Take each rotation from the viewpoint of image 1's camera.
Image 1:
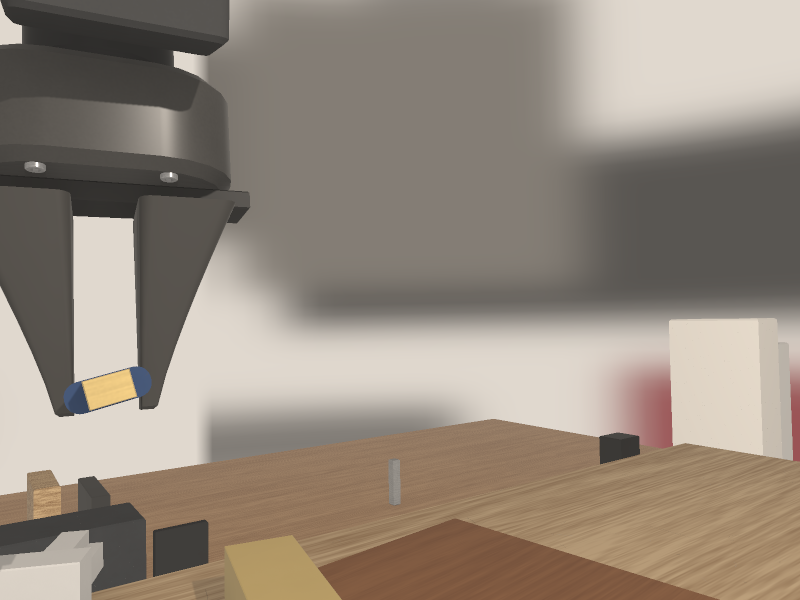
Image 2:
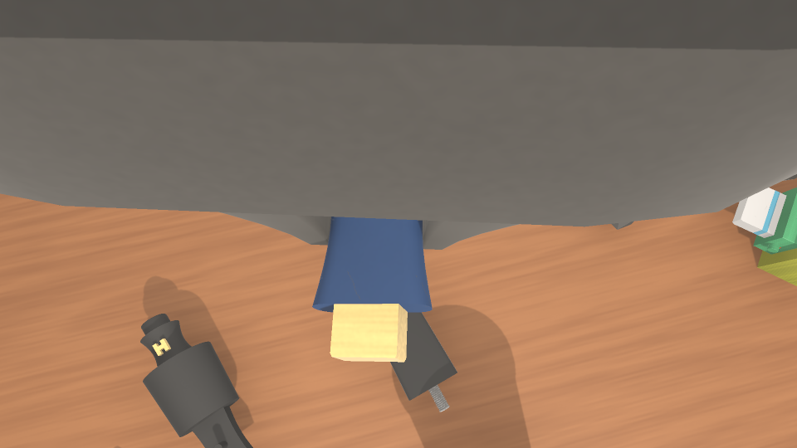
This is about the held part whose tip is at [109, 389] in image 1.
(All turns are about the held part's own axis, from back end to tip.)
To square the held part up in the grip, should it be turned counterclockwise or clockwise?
Clockwise
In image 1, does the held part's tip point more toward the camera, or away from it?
Toward
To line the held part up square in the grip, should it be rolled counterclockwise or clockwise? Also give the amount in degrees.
13 degrees clockwise
